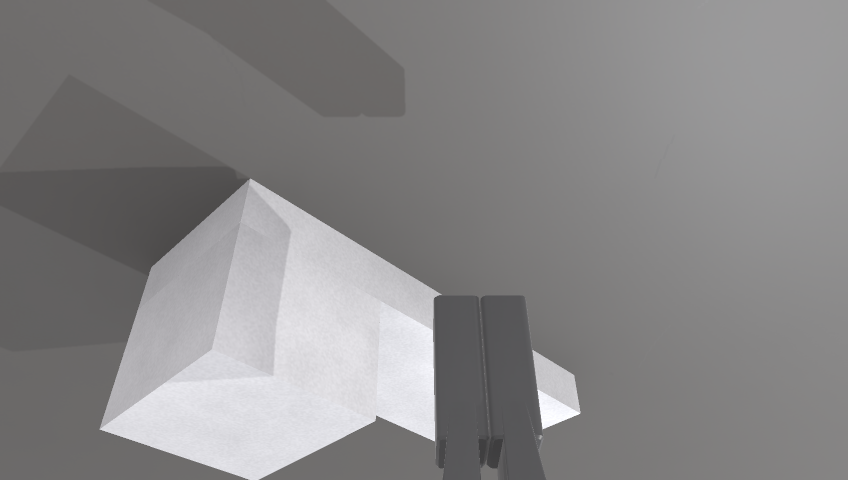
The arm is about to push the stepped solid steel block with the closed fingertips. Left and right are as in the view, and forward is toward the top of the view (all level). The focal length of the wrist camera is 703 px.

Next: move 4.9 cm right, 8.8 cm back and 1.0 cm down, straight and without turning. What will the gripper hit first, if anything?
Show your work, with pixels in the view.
Path of the gripper's tip: (478, 312) to (619, 452)
Height above the table: 4.0 cm to 2.9 cm
Nothing is in the way.
Answer: Nothing
